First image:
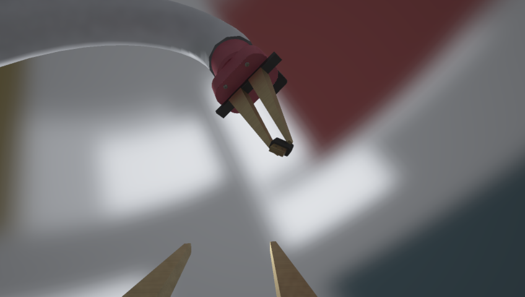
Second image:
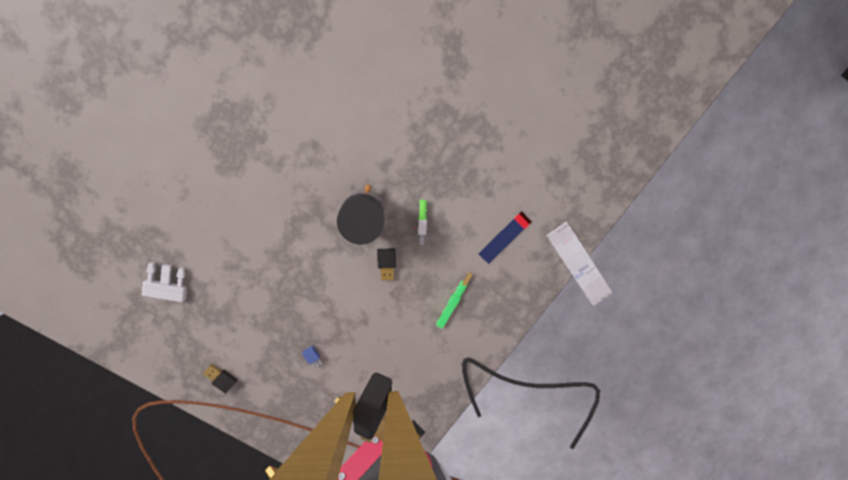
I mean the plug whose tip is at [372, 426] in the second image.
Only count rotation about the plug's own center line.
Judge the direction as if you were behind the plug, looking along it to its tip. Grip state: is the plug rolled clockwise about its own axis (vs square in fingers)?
yes
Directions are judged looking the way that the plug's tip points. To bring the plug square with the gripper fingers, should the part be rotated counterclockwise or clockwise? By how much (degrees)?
25° counterclockwise
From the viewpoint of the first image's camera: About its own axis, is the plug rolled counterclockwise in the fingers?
yes
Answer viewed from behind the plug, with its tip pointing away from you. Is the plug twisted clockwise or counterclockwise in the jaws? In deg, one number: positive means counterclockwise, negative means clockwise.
-25
